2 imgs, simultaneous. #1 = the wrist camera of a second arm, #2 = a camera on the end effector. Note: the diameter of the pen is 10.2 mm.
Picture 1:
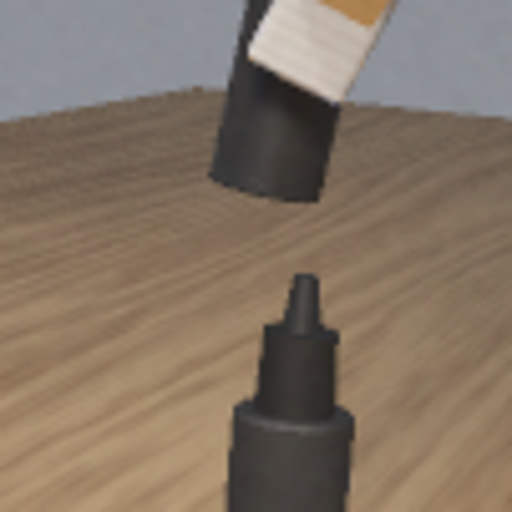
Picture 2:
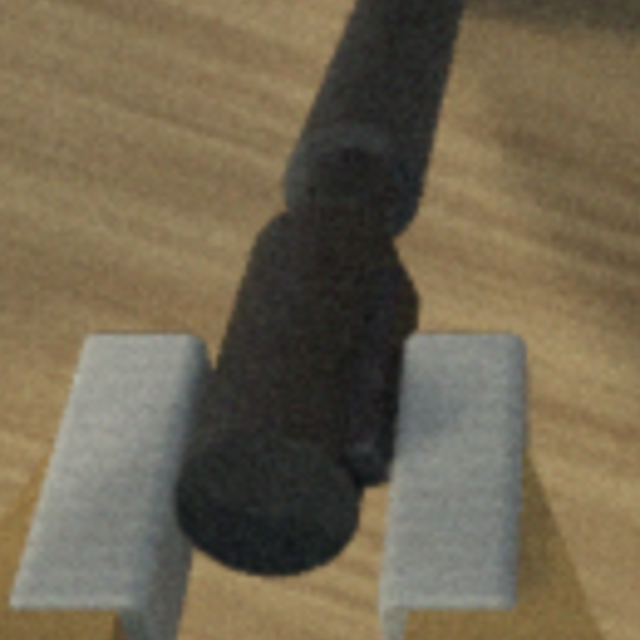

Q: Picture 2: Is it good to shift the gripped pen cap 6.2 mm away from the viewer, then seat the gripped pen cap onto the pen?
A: Not yet. Tilt the gripped pen cap's rear end 3° to the left and 7° toward the viewer, pivoting on its leading end. Then make that move, and slide it straight on.
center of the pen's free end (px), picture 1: (306, 276)
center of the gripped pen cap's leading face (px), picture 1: (263, 190)
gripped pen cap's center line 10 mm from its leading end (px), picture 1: (281, 109)
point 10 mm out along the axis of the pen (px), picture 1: (313, 194)
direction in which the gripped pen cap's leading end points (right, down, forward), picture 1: [-0.19, 0.95, 0.22]
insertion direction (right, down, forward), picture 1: [-0.06, 0.97, 0.22]
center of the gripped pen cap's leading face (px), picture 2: (325, 264)
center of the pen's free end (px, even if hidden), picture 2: (326, 269)
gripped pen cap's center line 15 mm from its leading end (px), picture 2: (298, 377)
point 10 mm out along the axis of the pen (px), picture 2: (309, 323)
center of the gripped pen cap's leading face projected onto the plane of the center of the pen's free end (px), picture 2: (342, 214)
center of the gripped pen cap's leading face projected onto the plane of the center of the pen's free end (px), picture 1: (257, 269)
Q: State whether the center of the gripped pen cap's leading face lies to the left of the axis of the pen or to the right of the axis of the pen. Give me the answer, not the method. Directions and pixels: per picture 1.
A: left
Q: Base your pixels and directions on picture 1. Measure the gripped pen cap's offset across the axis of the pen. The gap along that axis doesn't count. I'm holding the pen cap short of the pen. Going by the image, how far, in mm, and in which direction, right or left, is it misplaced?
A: 6.0 mm, left
